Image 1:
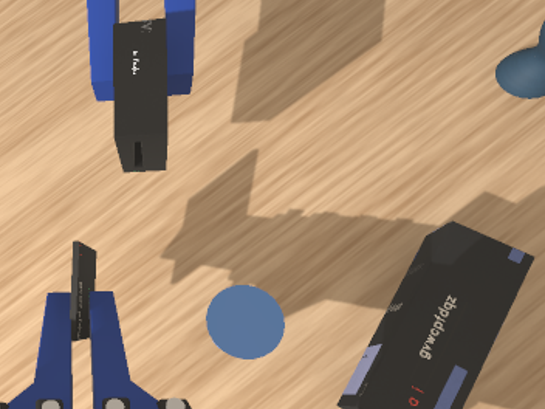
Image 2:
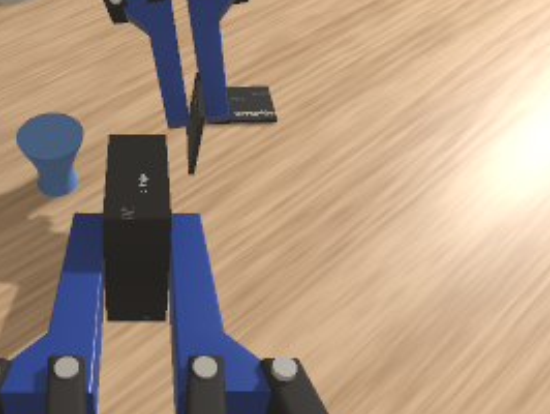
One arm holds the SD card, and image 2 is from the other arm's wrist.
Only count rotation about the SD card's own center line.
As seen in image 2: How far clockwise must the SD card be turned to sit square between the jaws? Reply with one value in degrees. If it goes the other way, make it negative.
-16
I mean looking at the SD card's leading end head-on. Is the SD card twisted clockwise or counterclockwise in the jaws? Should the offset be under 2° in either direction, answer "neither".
clockwise
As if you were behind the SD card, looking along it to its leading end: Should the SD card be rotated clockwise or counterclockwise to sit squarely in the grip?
clockwise
